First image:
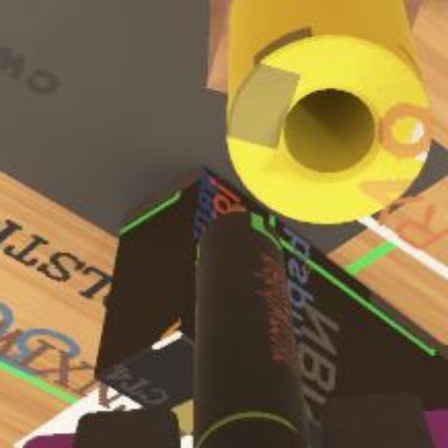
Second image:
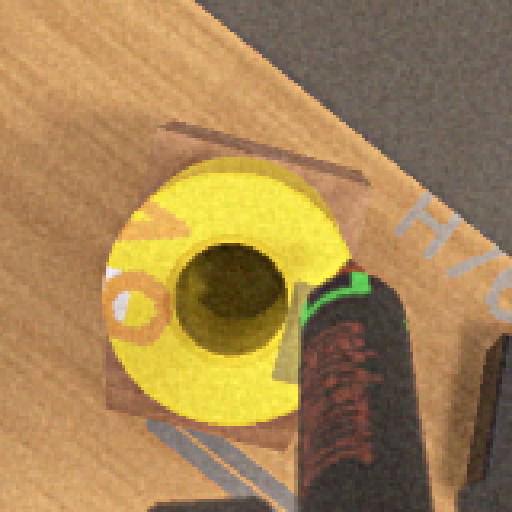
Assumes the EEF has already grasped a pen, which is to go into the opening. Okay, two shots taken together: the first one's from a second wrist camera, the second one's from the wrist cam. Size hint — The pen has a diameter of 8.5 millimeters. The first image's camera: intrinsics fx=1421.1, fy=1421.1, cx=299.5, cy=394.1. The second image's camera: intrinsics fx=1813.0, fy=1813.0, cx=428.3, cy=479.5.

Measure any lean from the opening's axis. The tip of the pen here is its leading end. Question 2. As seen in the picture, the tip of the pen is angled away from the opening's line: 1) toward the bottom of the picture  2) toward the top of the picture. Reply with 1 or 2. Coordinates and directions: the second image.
2
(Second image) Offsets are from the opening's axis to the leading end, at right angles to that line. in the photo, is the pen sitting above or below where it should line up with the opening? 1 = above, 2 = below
1
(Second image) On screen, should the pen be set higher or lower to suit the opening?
lower
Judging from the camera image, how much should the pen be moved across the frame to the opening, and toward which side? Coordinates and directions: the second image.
10 mm toward the left
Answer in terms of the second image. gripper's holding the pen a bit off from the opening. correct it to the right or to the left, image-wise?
to the left
